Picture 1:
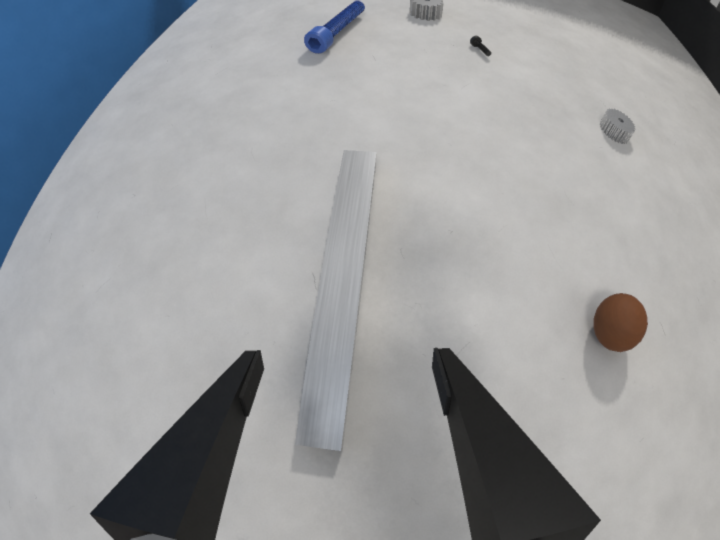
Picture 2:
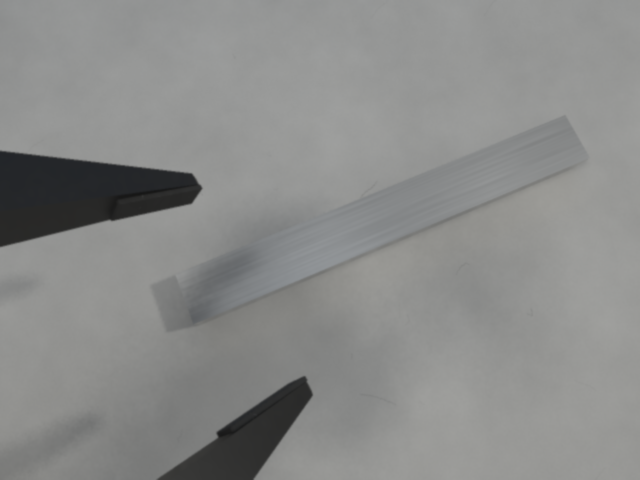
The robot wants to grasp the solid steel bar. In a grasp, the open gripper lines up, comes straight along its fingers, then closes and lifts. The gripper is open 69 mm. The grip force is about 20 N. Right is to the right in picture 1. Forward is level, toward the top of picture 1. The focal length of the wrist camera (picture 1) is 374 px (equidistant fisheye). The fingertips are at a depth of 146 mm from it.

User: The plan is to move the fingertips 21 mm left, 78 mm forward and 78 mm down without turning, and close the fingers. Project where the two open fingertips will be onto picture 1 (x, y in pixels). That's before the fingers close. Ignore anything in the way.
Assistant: [272, 272] and [373, 270]

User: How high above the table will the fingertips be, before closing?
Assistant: 10 mm

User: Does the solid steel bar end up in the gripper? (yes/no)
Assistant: yes
